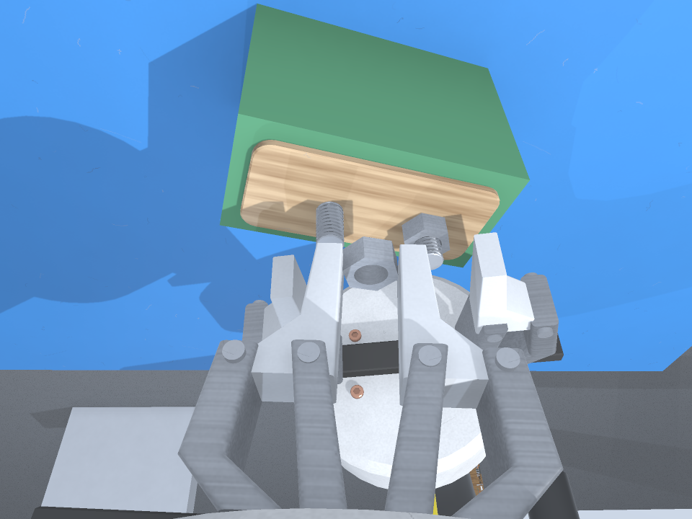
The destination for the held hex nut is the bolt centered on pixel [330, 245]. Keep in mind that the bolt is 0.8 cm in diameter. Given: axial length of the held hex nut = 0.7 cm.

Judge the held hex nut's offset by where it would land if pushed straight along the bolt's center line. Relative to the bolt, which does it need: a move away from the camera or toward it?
away
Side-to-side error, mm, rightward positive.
10.3 mm
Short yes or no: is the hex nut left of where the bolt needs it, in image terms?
No
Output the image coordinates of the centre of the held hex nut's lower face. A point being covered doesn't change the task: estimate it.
x=369, y=253
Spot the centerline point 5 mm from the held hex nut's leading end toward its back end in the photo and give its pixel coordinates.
x=370, y=269
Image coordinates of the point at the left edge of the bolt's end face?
x=316, y=245
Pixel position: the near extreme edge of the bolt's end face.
x=329, y=235
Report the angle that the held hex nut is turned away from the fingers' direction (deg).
5
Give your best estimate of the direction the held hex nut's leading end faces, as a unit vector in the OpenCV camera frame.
[-0.03, -0.79, 0.61]
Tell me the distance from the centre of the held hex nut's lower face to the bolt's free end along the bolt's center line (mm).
7.9
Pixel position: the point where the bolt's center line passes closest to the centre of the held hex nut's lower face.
x=330, y=268
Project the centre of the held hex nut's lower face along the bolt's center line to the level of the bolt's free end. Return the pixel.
x=367, y=230
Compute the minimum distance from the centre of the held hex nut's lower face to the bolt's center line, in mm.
11.6
